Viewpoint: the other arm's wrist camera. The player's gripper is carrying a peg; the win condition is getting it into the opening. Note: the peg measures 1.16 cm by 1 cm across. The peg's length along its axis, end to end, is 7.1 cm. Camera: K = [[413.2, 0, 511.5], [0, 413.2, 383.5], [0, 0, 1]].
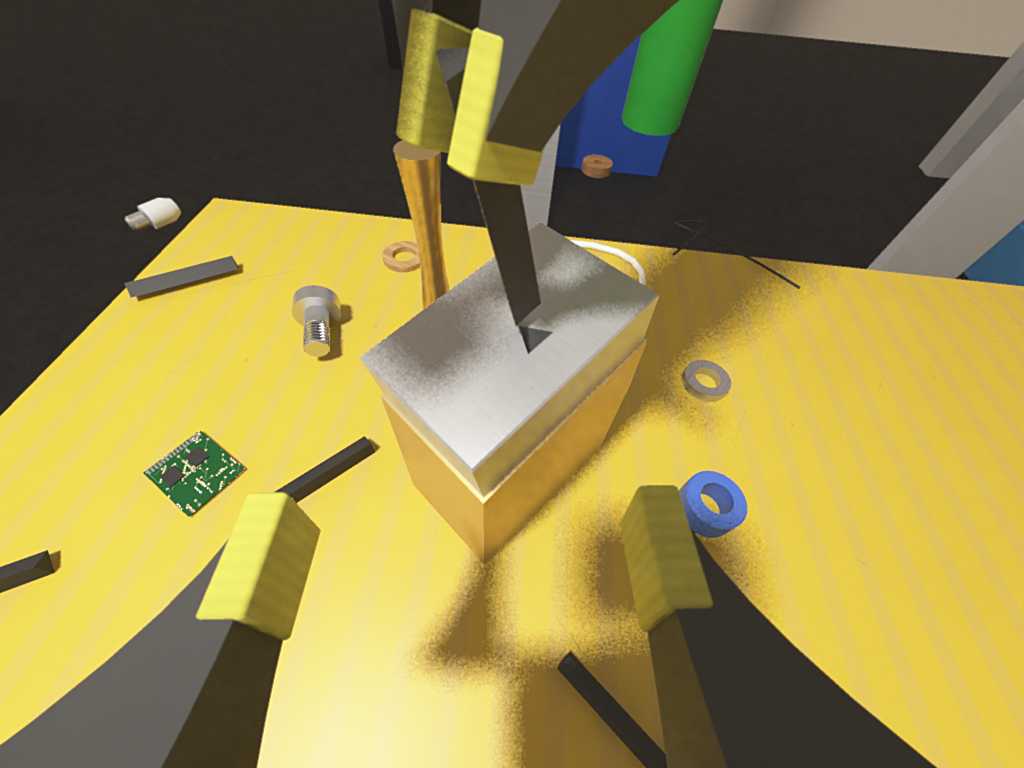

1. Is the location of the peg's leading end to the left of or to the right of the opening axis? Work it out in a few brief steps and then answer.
Tip at (521, 309), opening at (533, 337)
Gap along the axis ≈ 6.0 mm
Pushed straight in, it lands at (521, 321)
Its miss has a component of 10.7 px to the left
Scale that way ≈ 3.03 px/mm
Offset = 10.7 / 3.03 = 3.5 mm
Answer: left
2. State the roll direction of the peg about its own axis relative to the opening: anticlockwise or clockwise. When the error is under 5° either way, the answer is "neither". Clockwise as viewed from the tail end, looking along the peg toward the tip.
neither
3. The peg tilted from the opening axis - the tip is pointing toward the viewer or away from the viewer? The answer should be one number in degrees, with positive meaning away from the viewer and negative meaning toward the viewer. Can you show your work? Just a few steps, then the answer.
If it were straight, the peg would be seen about 40° from end-on
It's seen about 38° from end-on
Its tail end leans 40 - 38 = 2° toward the viewer, so its tip points away from the viewer
Answer: 2
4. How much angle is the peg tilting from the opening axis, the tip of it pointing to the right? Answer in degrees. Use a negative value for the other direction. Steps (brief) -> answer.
Tip at (521, 309)
50 mm back along its center line: (486, 168)
If it were straight, that would be at (512, 159)
The difference has a component of 26.6 px to the left
At about 4.62 px/mm, that's 26.6 / 4.62 = 5.8 mm
Its tail end leans asin(5.8 / 50) = 7° that way, so its tip points to the right
Answer: 7
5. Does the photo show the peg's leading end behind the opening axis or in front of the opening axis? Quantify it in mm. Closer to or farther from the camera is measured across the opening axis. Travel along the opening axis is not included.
behind, 6.8 mm
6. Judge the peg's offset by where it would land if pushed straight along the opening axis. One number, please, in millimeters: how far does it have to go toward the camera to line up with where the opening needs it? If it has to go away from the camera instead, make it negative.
+6.8 mm
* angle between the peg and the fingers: 38°
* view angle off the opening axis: 36°
